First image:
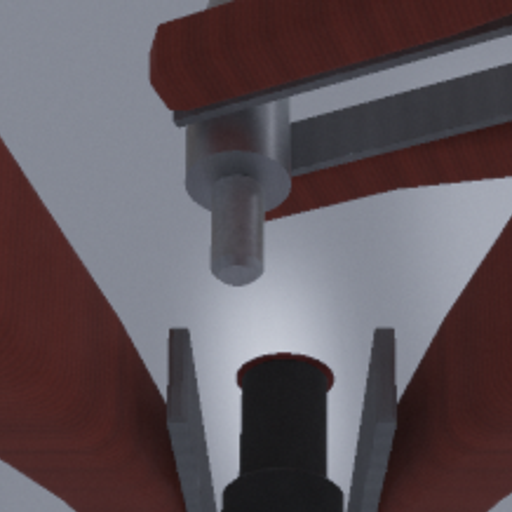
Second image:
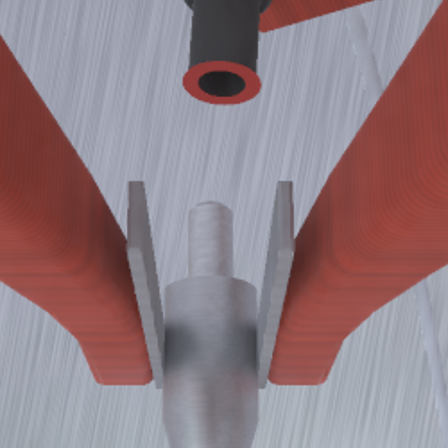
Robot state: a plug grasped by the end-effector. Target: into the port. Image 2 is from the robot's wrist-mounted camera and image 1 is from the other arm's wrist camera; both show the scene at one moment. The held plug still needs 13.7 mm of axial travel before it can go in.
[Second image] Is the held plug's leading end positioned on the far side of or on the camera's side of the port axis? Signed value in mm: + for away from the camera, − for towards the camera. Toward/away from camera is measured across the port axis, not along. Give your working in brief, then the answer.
The second image: tip at (210, 207), port at (221, 83)
The first image: tip at (237, 276), port at (285, 379)
Let g be the gap along the axis, d the offset away from the second image's camera, and s the offset to the right in the second image
s ≈ -0.4 mm
In the second image it looks 14.6 mm out along the axis: 0.85 g + 0.53 d = 14.6
In the first image it looks -5.1 mm across the axis (right is positive): -0.91 d - 0.4 s = -5.1
Solving: g = 13.6 mm, d = 5.8 mm
Answer: 5.8
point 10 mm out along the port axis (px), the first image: (286, 292)
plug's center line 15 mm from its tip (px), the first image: (238, 152)
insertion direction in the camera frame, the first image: [-0.02, 0.93, -0.37]
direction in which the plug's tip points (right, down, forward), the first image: [0.00, 0.95, -0.32]
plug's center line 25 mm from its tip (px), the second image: (210, 407)
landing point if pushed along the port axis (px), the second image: (216, 108)
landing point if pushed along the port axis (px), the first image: (233, 393)
